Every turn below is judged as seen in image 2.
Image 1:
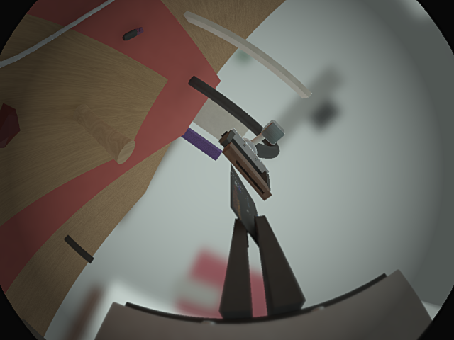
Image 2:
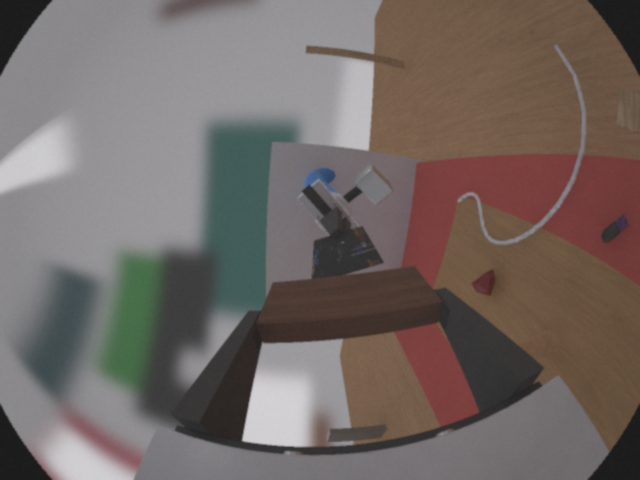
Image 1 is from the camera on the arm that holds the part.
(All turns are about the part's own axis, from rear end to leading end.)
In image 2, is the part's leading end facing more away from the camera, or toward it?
toward
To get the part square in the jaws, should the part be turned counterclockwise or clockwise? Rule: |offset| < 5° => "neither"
counterclockwise
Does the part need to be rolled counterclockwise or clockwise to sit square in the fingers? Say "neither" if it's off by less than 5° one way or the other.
counterclockwise
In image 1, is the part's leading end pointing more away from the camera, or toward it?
away
